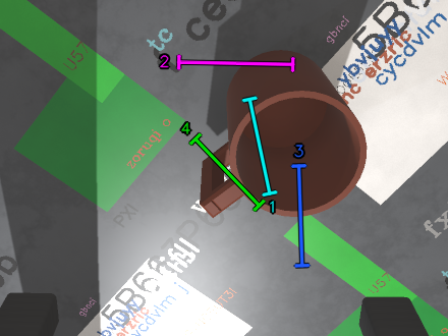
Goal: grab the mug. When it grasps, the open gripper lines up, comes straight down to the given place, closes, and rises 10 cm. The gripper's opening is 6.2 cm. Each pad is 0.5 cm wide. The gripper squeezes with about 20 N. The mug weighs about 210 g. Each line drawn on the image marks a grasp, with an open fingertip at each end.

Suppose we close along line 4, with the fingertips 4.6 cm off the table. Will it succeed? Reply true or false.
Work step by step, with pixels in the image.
Open fingertips: (195, 139) and (259, 205)
Way in: clear.
The fingers overlap it by 3.5 cm from their tips.
Width at the pads: 0.8 cm
Once gripped, the pads press on it head-on.
Weight: about 210 g
Center of mass: (277, 128), 4.3 cm horizontally from the middle of where it's gripped
The pads can hold that.
Answer: true
